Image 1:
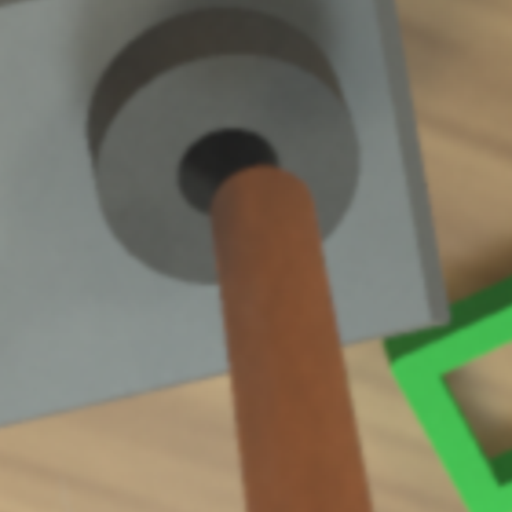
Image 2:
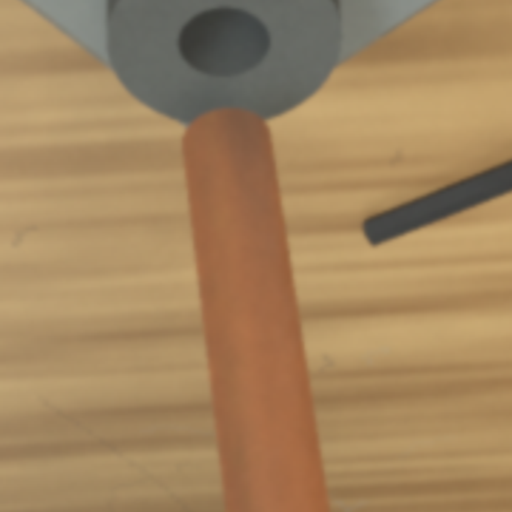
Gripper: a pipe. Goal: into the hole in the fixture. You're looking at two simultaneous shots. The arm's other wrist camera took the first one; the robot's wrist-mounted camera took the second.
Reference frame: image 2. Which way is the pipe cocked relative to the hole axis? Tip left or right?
left
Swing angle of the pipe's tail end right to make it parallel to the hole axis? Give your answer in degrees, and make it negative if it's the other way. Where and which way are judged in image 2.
-4.5
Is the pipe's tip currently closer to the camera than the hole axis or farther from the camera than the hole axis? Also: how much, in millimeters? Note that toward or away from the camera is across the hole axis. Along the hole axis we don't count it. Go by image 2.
2.5 mm farther
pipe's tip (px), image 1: (262, 212)
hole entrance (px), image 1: (228, 173)
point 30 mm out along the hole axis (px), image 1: (286, 393)
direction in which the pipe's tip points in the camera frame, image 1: [-0.04, -0.53, 0.85]
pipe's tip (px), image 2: (226, 141)
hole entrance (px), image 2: (224, 42)
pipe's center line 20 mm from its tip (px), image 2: (250, 316)
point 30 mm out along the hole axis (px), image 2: (231, 300)
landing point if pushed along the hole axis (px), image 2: (224, 63)
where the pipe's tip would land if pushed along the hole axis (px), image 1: (244, 148)
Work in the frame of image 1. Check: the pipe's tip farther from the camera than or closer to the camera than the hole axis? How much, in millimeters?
1.8 mm closer
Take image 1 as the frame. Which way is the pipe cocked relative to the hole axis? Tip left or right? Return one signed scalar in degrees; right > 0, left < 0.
3.3
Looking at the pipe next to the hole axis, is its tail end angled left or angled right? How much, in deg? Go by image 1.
3.3 degrees left
